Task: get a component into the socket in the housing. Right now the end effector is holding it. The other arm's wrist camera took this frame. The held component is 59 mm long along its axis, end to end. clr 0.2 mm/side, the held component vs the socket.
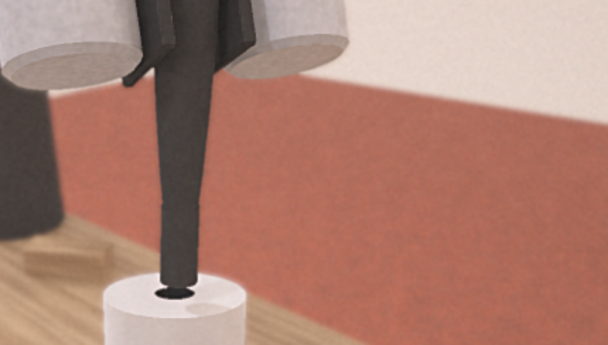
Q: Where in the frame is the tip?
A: [178, 282]
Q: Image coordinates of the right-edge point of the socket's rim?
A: [195, 293]
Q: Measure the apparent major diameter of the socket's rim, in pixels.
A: 40 px
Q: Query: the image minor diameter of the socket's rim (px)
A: 13 px
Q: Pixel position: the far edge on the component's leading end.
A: [178, 275]
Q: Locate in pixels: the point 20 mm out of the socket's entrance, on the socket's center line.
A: [174, 95]
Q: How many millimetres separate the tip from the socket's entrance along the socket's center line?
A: 2.2 mm
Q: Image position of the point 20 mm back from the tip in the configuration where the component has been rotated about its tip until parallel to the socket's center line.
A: [179, 73]
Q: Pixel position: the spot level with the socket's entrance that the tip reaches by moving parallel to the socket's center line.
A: [178, 302]
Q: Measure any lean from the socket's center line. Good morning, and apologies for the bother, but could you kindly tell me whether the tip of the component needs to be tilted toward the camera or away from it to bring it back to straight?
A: Toward
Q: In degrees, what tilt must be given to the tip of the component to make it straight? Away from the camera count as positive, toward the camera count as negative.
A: -2°
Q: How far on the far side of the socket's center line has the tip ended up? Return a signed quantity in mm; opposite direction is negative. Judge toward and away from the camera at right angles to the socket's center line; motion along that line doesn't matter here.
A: -2.9
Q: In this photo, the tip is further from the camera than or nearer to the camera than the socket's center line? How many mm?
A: Nearer, 2.9 mm
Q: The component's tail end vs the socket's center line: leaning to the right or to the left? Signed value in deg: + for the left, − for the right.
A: -1
